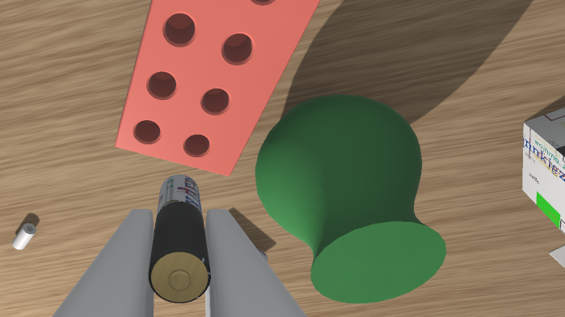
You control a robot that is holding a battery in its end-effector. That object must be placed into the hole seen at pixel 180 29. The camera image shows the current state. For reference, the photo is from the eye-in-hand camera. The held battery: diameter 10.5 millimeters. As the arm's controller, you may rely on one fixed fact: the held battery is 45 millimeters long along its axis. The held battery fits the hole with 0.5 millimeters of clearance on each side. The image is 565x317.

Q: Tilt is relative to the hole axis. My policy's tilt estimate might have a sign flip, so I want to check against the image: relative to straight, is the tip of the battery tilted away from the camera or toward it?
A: The tip is tilted away from the camera.
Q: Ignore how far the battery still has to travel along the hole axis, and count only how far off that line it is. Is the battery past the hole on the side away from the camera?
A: Yes
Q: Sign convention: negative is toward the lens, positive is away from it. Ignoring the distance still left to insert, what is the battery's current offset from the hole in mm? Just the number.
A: 16
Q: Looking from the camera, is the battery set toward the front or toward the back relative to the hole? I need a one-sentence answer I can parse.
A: It is set toward the back.
